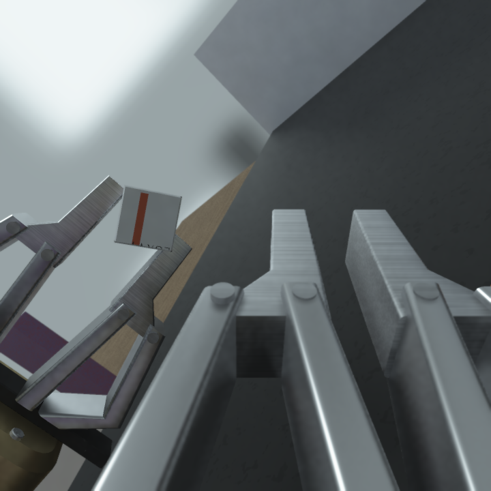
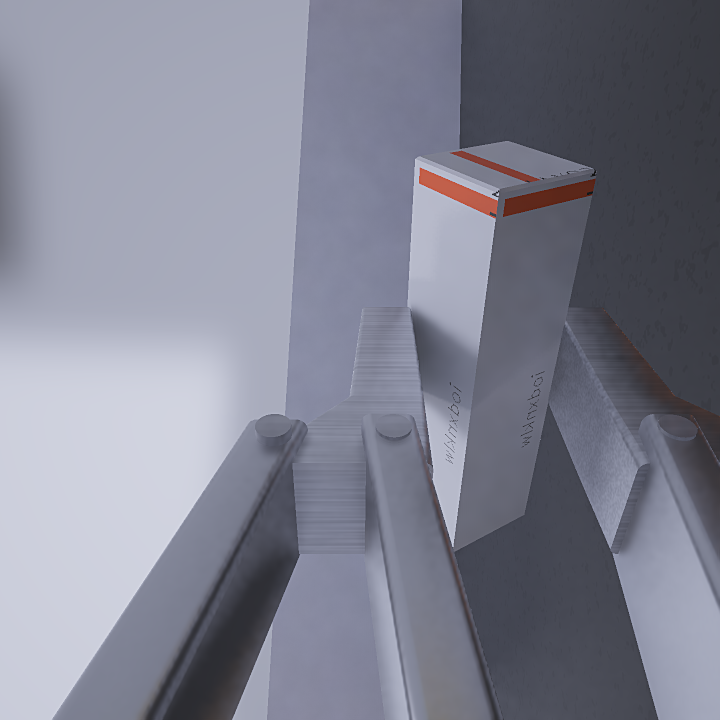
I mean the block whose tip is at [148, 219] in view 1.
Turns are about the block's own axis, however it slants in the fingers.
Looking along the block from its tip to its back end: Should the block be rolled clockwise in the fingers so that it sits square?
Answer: yes
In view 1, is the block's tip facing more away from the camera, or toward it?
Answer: toward
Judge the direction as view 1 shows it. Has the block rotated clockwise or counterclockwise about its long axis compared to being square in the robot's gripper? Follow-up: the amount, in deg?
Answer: counterclockwise, 31 deg
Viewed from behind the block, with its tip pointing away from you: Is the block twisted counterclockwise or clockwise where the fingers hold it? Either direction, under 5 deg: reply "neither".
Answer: clockwise
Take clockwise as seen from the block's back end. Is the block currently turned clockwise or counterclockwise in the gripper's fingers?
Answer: clockwise
